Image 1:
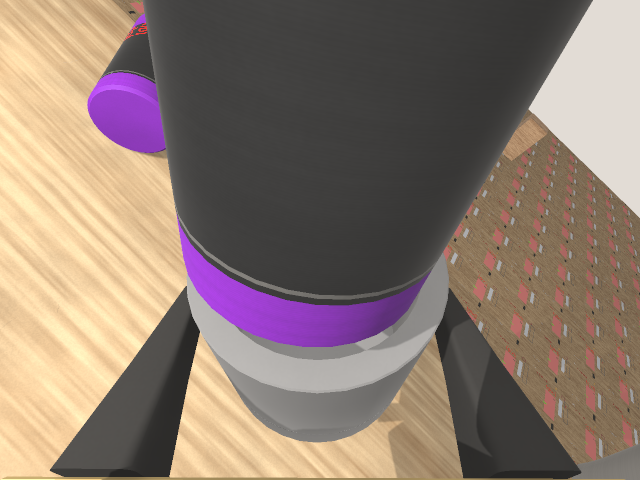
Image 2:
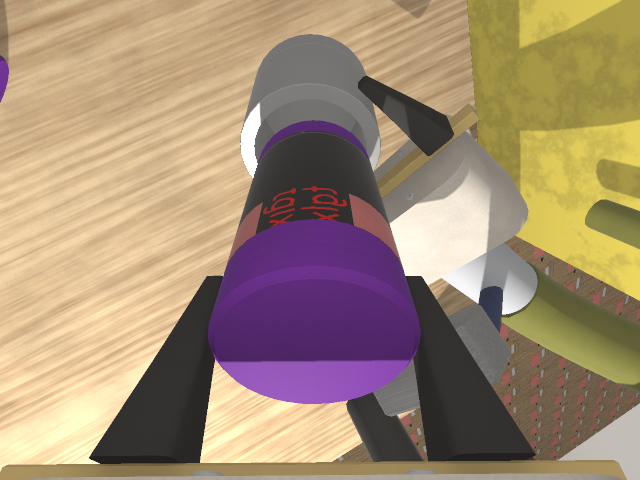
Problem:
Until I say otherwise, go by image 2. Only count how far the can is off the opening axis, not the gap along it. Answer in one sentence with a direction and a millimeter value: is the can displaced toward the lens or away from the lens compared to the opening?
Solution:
It is displaced 5.0 mm away from the lens.
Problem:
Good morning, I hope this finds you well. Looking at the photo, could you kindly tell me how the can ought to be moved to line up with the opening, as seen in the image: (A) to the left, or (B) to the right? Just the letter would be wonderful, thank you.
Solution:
A
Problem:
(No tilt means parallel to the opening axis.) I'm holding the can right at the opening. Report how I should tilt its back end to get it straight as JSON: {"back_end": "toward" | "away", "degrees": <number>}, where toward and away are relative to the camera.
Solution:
{"back_end": "away", "degrees": 11}
